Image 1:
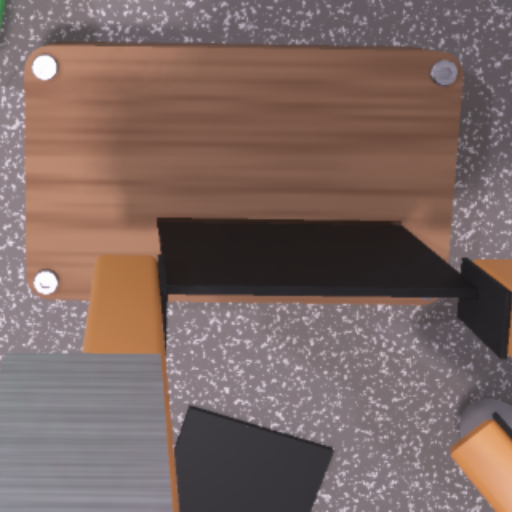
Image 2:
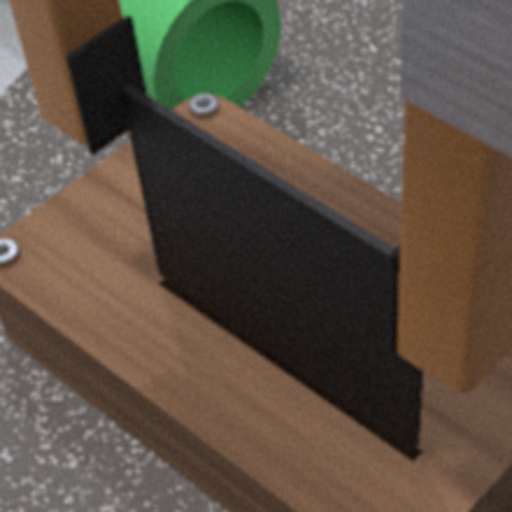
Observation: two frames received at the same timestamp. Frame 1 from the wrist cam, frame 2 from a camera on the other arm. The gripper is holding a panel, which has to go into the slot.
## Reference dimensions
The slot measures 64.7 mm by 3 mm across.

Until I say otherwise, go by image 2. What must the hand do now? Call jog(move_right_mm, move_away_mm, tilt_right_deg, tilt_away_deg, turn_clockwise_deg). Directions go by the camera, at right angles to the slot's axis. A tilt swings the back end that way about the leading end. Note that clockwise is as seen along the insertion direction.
jog(0.1, -0.1, 0, 0, 0)
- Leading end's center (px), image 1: (280, 227)
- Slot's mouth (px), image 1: (278, 224)
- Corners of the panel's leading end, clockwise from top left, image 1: (161, 222), (399, 224), (398, 232), (160, 229)
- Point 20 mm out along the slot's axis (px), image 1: (293, 247)
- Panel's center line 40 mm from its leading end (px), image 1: (314, 280)
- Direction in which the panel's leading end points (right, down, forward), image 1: [0.00, -0.16, 0.99]
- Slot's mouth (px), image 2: (283, 363)
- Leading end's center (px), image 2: (281, 354)
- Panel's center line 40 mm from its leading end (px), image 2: (266, 202)
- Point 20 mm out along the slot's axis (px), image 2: (275, 293)
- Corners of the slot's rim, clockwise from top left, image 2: (157, 283), (168, 275), (423, 451), (413, 462)
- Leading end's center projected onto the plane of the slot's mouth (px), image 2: (282, 362)
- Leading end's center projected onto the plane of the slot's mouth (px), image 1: (278, 224)
